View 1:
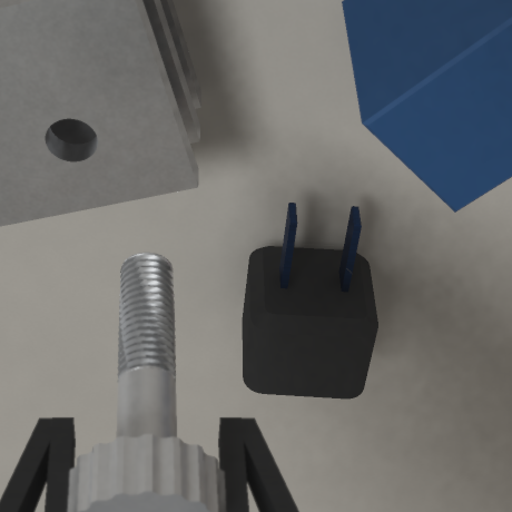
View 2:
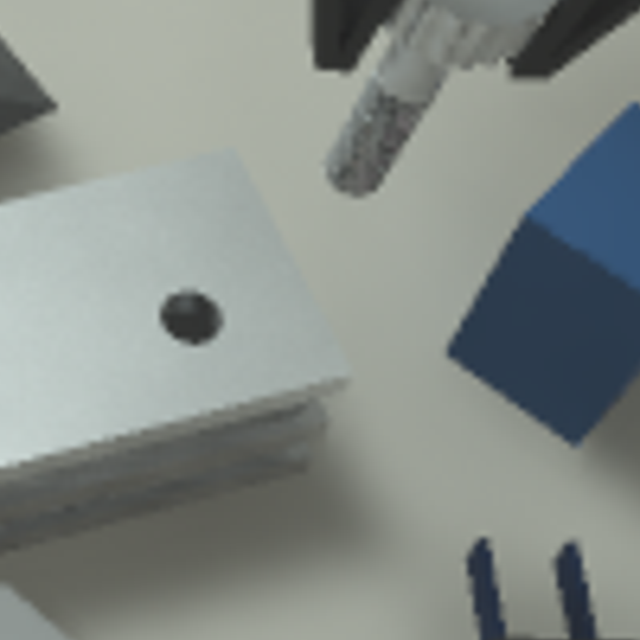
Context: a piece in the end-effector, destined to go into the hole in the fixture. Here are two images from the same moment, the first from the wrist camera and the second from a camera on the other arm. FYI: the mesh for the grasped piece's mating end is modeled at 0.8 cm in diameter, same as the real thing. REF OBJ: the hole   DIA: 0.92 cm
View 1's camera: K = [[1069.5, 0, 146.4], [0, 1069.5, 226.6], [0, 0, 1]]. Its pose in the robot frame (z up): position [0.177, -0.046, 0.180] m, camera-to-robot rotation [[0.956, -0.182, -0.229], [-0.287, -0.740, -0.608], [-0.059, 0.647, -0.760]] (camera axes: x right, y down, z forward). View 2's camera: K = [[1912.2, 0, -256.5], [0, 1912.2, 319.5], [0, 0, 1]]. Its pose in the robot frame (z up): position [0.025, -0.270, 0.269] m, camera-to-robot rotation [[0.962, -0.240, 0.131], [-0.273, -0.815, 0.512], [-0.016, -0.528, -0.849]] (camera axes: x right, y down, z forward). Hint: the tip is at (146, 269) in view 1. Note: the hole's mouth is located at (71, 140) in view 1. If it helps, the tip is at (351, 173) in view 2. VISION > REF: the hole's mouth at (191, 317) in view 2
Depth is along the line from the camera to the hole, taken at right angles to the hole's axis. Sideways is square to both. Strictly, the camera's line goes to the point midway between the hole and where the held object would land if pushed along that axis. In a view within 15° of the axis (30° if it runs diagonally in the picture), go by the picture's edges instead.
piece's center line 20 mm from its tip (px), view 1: (146, 376)
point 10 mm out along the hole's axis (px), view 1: (64, 175)
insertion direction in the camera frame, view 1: [0.06, -0.65, 0.76]
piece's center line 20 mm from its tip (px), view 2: (404, 84)
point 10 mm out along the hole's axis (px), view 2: (204, 280)
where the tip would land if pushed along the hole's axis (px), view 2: (293, 309)
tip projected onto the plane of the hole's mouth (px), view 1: (158, 136)
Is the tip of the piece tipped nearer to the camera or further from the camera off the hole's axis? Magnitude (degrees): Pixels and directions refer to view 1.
3° nearer
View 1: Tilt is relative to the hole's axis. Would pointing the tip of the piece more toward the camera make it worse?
Yes
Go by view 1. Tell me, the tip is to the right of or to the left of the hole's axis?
right
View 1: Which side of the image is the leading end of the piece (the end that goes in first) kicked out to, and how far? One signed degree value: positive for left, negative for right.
4°
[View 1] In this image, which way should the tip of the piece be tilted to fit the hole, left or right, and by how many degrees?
Right, 4 degrees
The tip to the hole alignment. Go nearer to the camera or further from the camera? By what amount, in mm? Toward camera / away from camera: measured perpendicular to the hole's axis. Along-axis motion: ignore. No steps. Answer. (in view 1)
3.5 mm further
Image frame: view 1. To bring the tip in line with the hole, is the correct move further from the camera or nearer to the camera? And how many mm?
3.5 mm further
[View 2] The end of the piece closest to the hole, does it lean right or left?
It leans left.
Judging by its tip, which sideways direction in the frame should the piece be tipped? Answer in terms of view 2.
Right
